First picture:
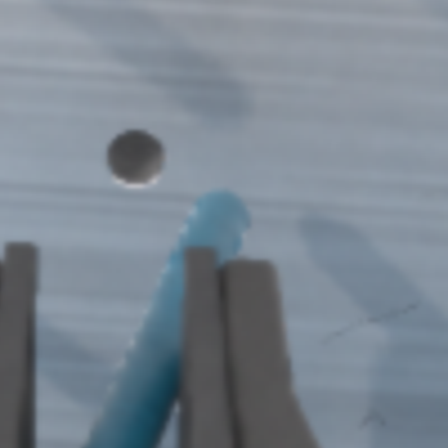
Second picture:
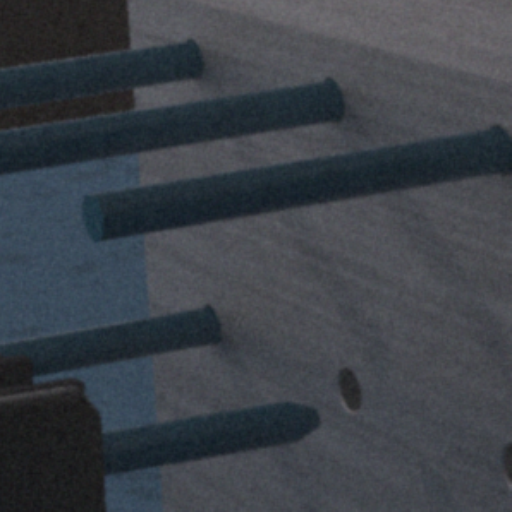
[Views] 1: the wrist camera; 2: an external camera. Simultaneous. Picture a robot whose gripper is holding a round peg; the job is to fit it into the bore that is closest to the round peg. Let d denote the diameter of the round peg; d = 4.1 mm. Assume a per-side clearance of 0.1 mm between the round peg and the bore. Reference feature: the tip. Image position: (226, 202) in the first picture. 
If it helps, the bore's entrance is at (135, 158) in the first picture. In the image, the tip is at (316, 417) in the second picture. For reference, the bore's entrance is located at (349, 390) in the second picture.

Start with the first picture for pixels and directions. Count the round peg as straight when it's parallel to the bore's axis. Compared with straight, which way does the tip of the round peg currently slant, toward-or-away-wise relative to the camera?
Toward the camera
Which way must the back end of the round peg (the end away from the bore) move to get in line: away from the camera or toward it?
Toward it
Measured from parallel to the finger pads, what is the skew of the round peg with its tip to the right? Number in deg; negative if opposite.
+13
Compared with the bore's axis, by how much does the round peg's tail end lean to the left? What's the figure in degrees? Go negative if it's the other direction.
+10
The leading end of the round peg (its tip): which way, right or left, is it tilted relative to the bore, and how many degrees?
Right, 10°
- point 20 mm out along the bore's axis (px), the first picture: (121, 278)
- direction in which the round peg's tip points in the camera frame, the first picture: [0.22, -0.49, 0.85]
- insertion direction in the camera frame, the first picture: [0.05, -0.47, 0.88]
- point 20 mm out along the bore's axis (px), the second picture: (164, 425)
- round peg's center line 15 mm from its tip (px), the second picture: (163, 443)
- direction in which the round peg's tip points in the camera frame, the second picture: [0.98, -0.15, 0.12]
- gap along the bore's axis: 7.4 mm
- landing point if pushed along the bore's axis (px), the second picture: (385, 404)
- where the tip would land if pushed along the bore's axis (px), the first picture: (228, 161)
